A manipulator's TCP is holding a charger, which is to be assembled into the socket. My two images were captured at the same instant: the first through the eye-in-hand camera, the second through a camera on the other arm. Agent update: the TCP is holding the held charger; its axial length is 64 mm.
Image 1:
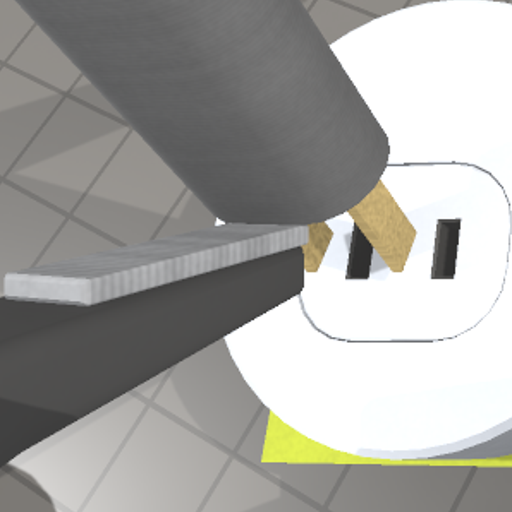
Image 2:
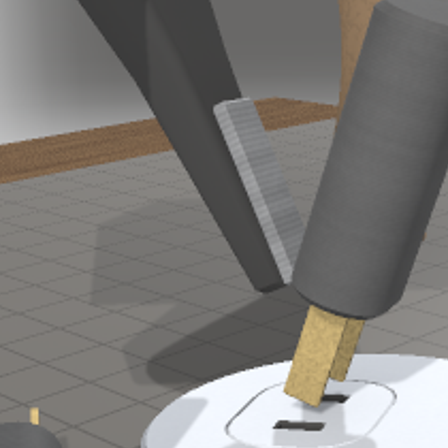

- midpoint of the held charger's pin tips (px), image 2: x=314, y=387
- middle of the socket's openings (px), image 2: x=312, y=411
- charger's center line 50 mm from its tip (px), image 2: x=409, y=101
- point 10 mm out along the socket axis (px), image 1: x=368, y=234
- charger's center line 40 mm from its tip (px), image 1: x=210, y=55
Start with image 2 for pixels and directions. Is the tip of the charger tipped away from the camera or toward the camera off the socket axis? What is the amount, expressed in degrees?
away, 7°
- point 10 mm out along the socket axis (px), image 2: x=308, y=354
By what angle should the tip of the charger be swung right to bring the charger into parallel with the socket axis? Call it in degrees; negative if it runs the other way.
20
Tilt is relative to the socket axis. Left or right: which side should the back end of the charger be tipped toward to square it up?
Left
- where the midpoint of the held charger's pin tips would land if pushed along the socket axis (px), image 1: x=372, y=257
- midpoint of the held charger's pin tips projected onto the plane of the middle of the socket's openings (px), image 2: x=315, y=401
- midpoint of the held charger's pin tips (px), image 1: x=363, y=253
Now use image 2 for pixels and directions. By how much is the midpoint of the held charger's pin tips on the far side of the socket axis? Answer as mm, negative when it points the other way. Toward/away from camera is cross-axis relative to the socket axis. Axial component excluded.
4.5
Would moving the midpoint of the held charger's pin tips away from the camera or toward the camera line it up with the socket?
toward
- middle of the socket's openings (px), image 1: x=403, y=249
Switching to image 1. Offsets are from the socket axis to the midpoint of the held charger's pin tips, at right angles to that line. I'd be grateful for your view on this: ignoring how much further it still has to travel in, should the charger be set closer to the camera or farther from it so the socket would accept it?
closer
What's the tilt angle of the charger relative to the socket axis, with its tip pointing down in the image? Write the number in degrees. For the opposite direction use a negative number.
20
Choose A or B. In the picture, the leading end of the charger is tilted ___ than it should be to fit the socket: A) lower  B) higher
A
